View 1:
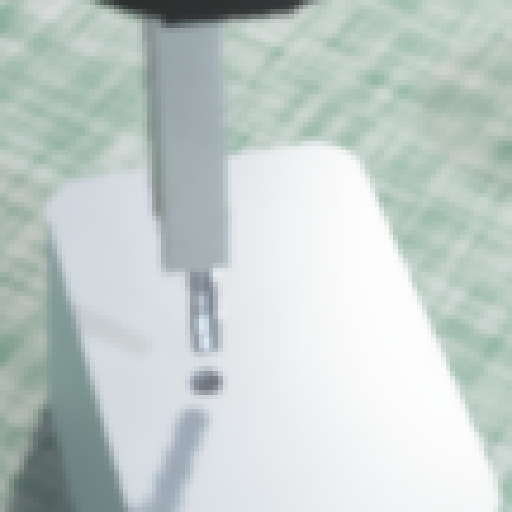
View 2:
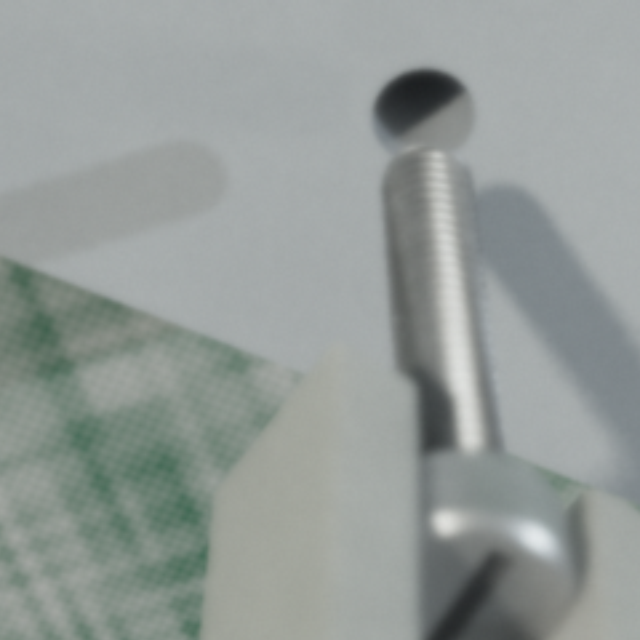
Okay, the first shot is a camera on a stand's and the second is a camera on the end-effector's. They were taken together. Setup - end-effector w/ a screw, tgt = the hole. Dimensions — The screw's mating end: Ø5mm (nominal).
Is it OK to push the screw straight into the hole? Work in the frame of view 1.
No. Tilt the screw's back end 3.7° right, pivoting on its tip. Shift the screw 0.7 mm towards the camera. Then slide it straight in.
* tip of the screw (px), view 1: (206, 345)
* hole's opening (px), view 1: (205, 382)
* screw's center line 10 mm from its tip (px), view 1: (204, 301)
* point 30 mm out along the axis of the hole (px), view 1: (210, 249)
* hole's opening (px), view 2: (423, 116)
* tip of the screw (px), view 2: (426, 181)
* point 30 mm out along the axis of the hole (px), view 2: (487, 429)
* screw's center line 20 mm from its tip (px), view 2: (448, 412)
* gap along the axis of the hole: 7.7 mm
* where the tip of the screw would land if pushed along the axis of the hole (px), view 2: (412, 111)
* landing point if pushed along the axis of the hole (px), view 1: (205, 378)
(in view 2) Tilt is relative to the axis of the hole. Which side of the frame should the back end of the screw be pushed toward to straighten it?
Right
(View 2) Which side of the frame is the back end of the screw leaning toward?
Left
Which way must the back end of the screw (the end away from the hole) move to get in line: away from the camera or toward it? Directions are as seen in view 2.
Toward it
